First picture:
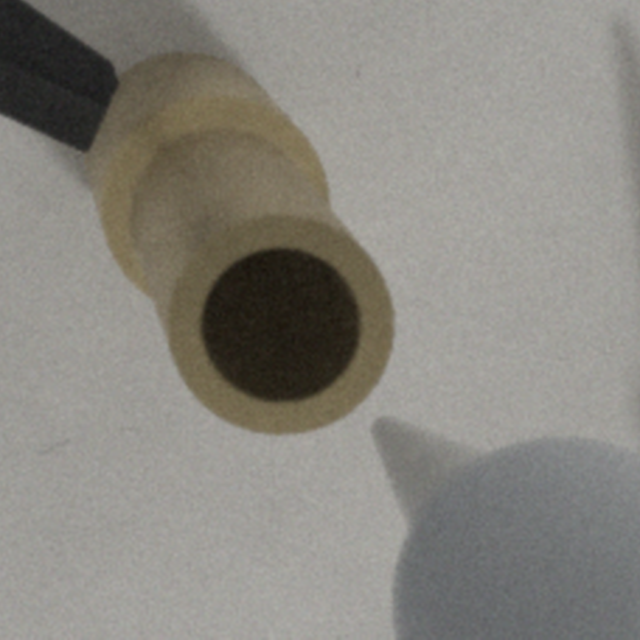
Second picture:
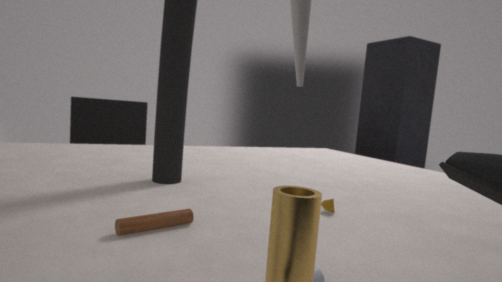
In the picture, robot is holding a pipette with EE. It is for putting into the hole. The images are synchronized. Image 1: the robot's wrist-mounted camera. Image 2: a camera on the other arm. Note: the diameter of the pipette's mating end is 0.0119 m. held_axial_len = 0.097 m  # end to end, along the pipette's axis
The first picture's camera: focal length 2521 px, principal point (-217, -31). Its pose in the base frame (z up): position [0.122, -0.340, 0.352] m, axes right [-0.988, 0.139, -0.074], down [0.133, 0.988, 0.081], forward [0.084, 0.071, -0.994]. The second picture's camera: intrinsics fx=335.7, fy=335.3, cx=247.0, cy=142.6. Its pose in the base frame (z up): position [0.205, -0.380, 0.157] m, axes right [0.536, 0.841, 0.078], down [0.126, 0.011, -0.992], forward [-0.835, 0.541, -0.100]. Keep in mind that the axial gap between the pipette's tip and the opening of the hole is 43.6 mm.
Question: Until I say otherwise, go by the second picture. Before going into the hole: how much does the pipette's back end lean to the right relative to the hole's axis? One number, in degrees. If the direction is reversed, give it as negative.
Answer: -5
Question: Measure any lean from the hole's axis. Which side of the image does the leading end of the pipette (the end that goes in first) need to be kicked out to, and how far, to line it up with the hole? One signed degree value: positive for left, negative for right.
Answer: 5°
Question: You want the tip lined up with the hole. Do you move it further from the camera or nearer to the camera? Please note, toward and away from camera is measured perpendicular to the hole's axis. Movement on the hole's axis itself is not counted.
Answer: Nearer
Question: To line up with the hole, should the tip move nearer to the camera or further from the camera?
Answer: Nearer
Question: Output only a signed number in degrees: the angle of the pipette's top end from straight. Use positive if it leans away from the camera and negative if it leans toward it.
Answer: -3
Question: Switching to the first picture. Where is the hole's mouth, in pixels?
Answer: (280, 325)
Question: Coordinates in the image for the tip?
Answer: (387, 431)
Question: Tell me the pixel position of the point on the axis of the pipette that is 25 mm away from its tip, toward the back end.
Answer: (455, 498)
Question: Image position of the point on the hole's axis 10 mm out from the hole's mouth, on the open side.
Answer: (294, 351)
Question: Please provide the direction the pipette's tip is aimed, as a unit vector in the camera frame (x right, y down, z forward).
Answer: [0.07, 0.01, 1.00]
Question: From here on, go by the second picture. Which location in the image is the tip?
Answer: (299, 86)
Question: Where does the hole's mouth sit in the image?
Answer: (297, 191)
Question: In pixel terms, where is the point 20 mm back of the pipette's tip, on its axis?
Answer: (300, 36)
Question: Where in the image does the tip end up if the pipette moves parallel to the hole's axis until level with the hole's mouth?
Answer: (290, 190)
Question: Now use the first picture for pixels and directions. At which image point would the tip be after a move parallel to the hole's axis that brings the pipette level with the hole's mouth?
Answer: (308, 304)
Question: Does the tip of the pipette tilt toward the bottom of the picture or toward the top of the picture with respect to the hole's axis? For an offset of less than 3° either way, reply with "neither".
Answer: Down
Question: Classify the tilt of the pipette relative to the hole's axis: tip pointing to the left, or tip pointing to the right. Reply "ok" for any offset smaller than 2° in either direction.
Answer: ok
